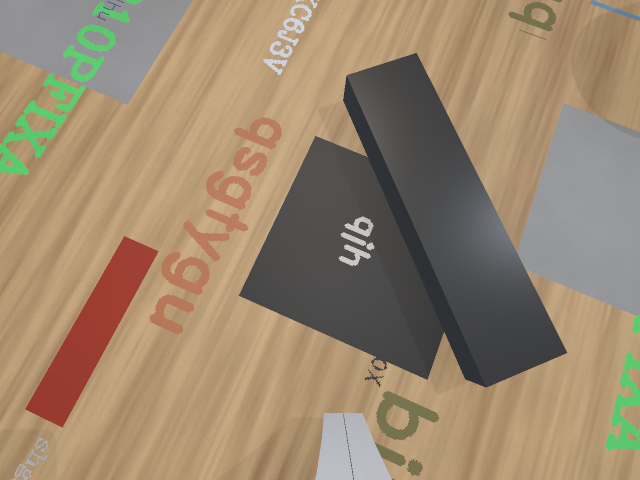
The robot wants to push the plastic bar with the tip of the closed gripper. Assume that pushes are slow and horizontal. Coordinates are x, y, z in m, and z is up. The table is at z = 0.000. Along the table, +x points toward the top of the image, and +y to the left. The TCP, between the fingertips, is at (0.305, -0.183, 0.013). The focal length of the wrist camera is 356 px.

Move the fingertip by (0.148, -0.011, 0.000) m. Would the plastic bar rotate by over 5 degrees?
Yes

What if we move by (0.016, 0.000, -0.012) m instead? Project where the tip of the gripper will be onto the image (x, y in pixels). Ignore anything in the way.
(339, 372)
